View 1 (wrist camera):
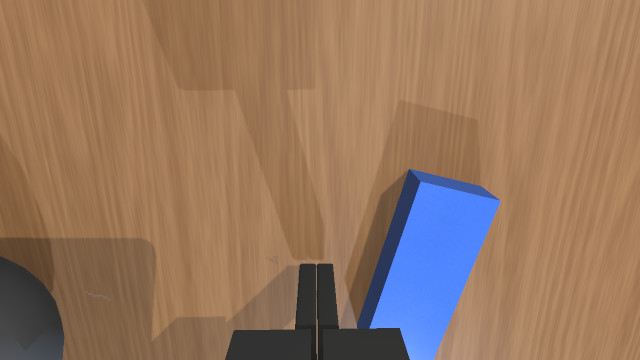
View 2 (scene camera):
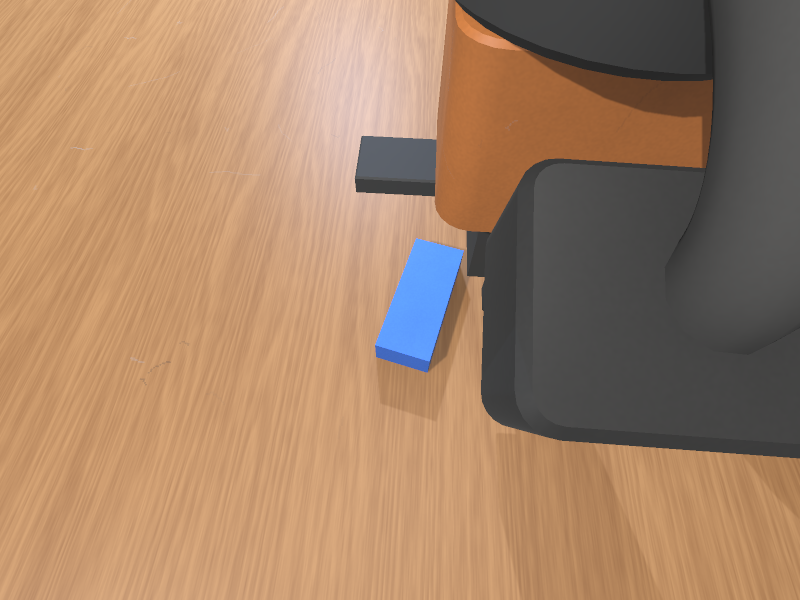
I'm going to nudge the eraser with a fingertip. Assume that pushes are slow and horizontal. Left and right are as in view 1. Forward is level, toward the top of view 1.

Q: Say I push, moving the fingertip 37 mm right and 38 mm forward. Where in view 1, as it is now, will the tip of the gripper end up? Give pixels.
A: [459, 151]

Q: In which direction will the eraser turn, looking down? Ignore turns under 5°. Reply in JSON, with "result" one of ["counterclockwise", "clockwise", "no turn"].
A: {"result": "clockwise"}

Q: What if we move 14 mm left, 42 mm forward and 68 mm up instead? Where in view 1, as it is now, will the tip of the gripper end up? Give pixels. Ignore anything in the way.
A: [138, 294]
